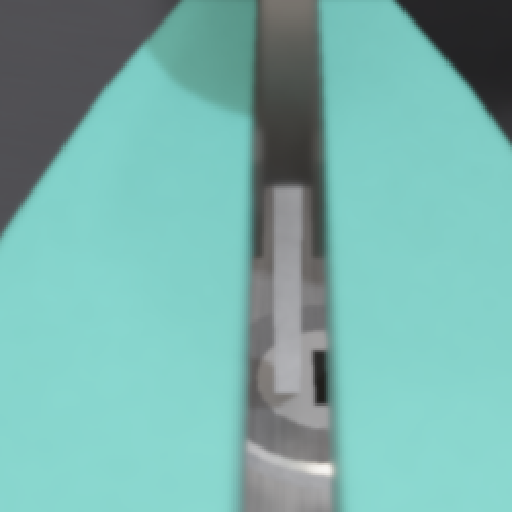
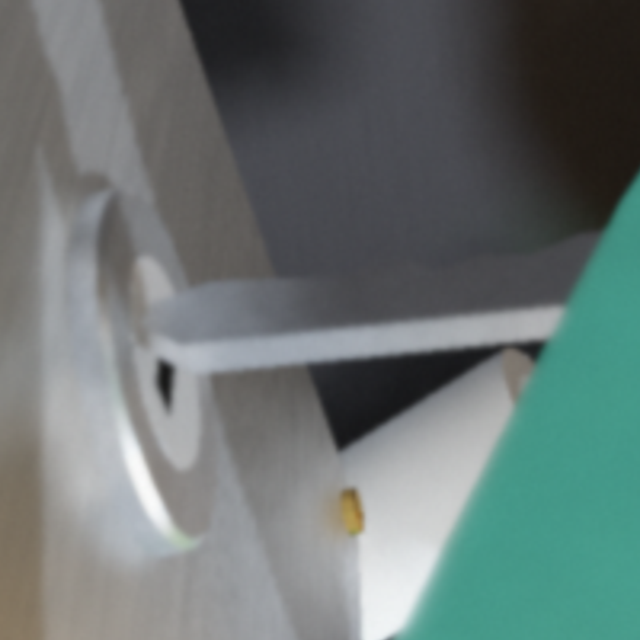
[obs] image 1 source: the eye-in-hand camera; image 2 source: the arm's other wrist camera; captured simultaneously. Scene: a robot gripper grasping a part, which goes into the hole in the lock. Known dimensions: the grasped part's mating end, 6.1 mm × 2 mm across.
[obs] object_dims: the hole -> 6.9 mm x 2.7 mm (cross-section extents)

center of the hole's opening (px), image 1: (329, 376)
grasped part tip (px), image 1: (287, 383)
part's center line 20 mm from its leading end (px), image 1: (287, 203)
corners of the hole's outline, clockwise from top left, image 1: (312, 349), (343, 349), (348, 405), (314, 405)
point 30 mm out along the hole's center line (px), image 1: (332, 37)
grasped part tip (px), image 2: (152, 326)
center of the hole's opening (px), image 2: (166, 361)
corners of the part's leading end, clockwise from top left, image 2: (153, 301), (164, 328), (151, 351), (140, 324)
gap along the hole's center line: 0 mm
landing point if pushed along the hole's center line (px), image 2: (144, 328)
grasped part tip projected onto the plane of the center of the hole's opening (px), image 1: (287, 387)

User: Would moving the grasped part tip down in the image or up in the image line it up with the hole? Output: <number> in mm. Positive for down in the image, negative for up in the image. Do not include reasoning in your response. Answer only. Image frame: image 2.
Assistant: +2

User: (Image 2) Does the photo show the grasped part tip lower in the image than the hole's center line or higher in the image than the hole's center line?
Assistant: higher

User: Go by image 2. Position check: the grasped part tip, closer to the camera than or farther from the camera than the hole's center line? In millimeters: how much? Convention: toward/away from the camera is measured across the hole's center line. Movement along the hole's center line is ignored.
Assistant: 3 mm closer

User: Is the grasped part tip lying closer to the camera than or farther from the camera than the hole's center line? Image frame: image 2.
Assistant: closer

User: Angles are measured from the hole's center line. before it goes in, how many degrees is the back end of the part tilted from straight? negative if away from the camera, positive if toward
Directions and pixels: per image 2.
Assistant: +13°

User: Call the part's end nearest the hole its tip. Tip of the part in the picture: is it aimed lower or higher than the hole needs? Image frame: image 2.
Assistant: higher

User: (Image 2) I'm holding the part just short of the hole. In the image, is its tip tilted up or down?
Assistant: Up

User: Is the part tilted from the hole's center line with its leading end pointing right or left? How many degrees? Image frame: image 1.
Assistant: 0 degrees
